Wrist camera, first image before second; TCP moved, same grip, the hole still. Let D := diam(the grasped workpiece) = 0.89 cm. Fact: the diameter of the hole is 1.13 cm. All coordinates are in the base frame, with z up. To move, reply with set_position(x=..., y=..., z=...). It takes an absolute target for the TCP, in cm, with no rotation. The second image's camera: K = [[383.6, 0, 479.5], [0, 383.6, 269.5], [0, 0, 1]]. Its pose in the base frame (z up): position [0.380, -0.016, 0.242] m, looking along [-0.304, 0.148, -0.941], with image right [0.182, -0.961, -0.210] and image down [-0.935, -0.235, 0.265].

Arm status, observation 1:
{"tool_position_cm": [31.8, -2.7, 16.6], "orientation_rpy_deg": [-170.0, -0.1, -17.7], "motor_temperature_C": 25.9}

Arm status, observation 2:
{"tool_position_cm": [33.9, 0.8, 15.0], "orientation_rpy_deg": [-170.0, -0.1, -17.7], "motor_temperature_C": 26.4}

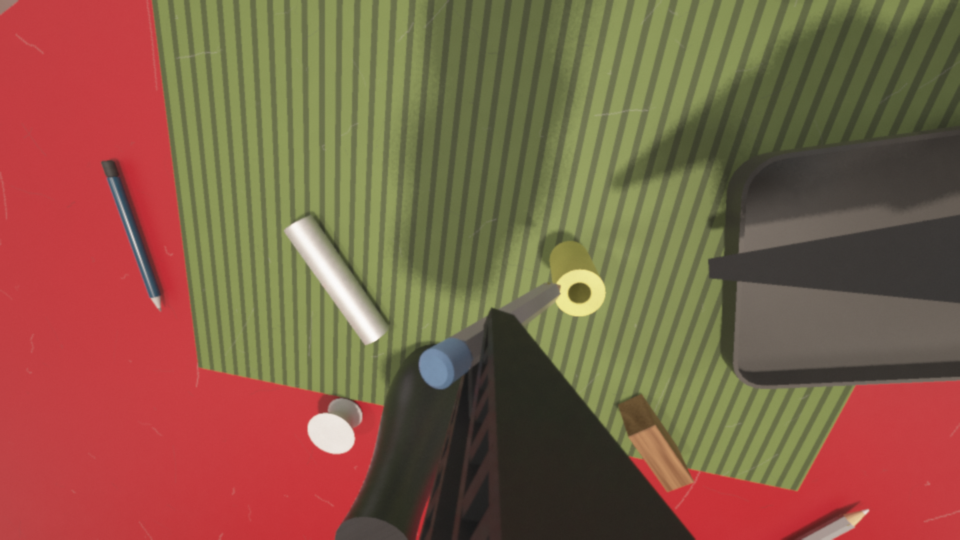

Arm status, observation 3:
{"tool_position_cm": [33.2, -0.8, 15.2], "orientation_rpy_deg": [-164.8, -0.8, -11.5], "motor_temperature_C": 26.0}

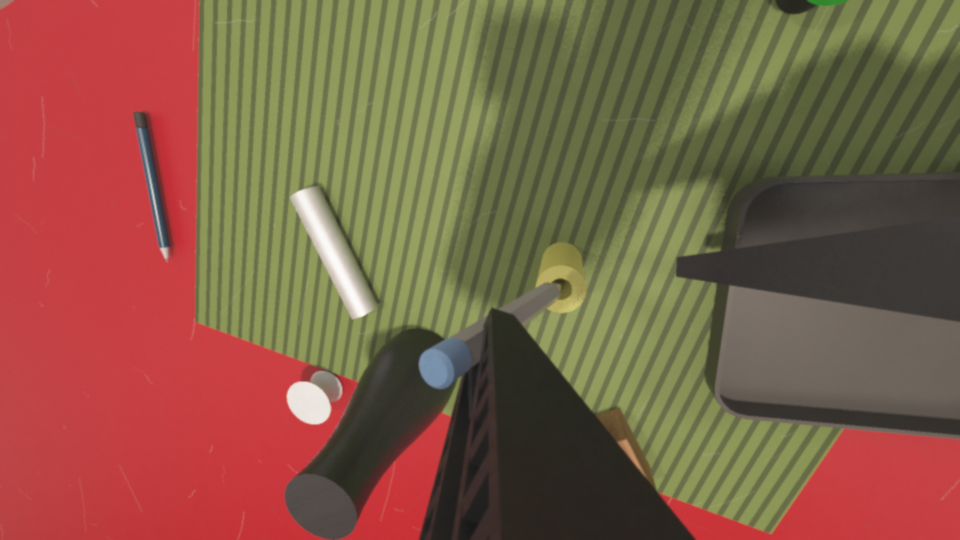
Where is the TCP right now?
[33.2, -0.8, 15.2]
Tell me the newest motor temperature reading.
26.0 C
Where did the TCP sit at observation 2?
[33.9, 0.8, 15.0]
